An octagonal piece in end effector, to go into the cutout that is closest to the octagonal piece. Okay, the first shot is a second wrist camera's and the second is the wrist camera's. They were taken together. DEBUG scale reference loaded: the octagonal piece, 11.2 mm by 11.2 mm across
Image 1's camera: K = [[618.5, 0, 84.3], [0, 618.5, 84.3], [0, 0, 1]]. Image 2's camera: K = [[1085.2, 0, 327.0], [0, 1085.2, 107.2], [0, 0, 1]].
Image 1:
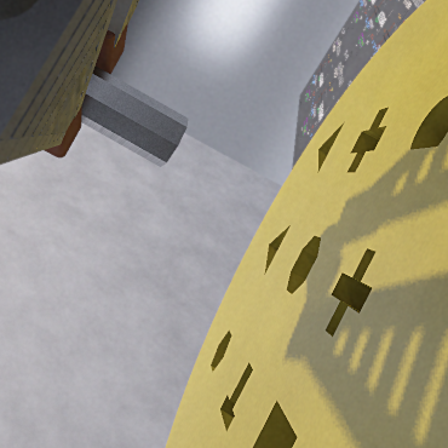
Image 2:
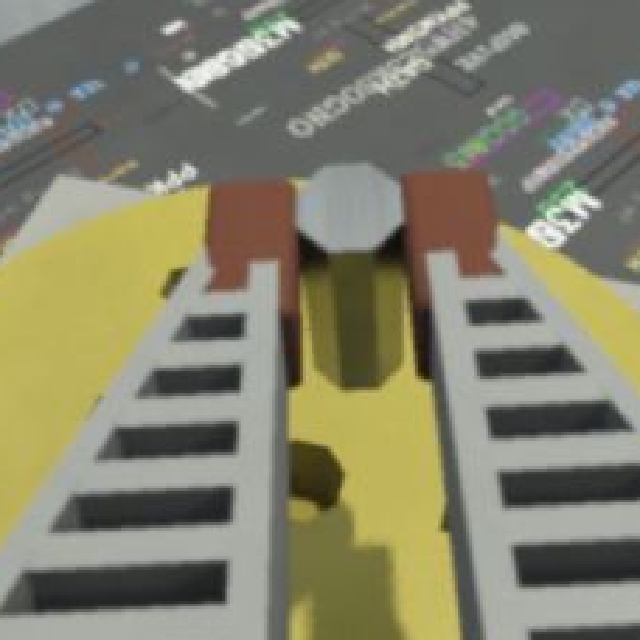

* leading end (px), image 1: [174, 142]
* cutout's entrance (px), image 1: [303, 264]
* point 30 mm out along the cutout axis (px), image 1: [174, 191]
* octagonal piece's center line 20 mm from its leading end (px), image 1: [93, 96]
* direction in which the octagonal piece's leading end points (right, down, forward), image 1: [0.87, 0.49, 0.00]
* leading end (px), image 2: [358, 349]
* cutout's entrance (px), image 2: [299, 478]
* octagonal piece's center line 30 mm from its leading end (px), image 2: [349, 207]
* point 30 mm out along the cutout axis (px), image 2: [293, 350]
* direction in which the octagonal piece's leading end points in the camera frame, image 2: [0.05, 0.66, 0.75]
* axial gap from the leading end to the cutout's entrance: 35 mm
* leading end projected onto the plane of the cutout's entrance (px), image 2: [356, 502]
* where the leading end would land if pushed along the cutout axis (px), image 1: [325, 225]
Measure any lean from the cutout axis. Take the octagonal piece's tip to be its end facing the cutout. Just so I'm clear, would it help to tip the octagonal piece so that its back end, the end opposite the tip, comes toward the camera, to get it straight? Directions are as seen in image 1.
No
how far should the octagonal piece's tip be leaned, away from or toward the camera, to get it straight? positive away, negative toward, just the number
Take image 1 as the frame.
-10°
